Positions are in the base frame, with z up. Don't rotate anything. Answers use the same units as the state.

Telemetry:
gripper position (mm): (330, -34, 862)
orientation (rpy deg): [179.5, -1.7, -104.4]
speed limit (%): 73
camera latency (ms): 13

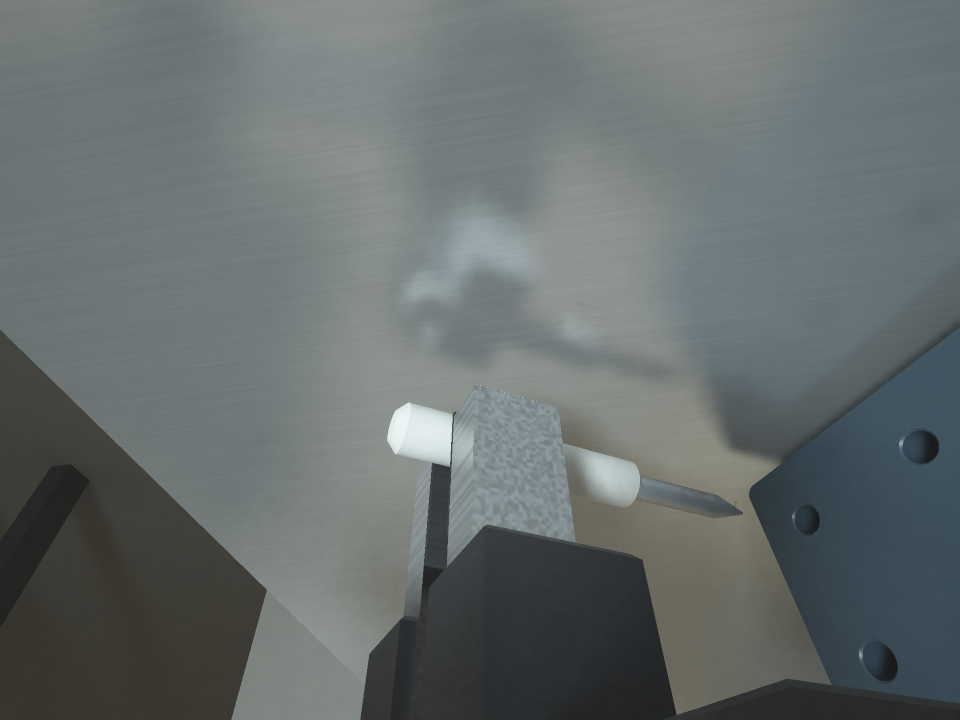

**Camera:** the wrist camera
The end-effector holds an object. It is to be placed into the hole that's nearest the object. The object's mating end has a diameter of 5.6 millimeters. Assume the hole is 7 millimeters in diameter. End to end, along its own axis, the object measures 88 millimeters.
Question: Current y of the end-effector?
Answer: -34 mm

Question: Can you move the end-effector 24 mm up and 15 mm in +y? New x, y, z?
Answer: (330, -19, 886)
